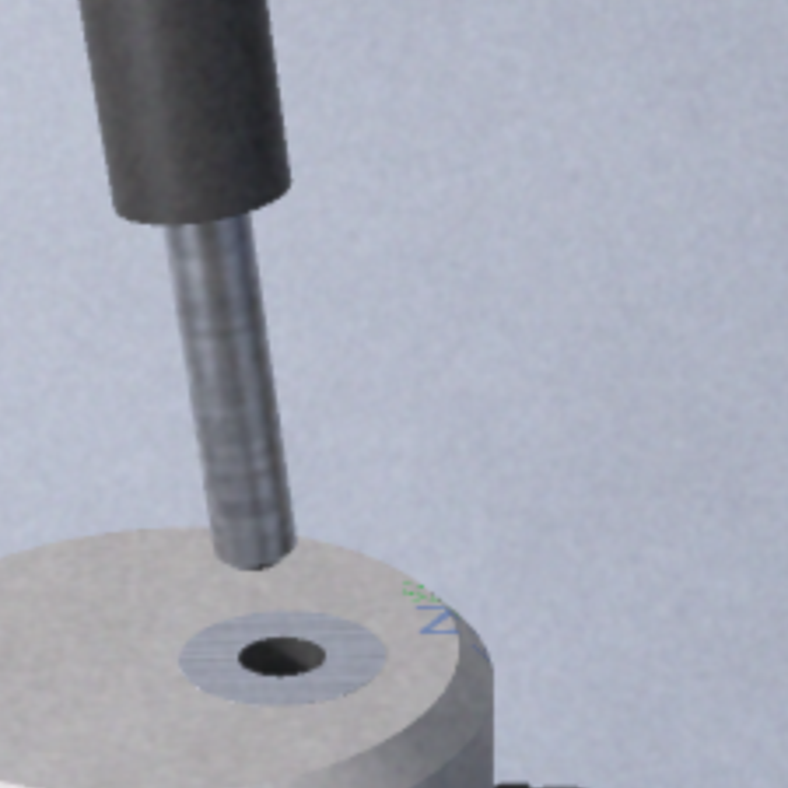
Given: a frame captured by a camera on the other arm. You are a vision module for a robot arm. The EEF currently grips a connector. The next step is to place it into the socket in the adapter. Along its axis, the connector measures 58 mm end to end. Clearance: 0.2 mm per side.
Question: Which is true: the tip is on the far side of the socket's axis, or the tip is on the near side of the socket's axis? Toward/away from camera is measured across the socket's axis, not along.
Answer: Near side
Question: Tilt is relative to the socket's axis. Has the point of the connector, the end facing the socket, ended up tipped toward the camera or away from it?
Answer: Away from it
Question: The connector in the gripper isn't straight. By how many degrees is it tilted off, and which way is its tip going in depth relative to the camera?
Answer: 2°, tip away from the camera
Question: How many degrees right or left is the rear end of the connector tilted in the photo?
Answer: 6° left.
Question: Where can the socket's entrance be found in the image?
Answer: (282, 657)
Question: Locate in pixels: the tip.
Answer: (257, 557)
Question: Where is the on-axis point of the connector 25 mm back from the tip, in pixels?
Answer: (178, 37)
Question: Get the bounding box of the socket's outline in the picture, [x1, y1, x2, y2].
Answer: [238, 637, 326, 677]
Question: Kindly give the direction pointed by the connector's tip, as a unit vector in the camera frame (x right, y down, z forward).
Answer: [0.13, 0.88, 0.45]
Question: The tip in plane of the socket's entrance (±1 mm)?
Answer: No
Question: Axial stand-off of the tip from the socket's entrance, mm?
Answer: 6.9 mm
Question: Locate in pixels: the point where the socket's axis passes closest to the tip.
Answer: (277, 530)
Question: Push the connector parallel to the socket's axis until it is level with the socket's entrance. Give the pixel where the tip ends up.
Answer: (262, 686)
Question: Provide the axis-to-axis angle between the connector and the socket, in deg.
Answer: 6 degrees
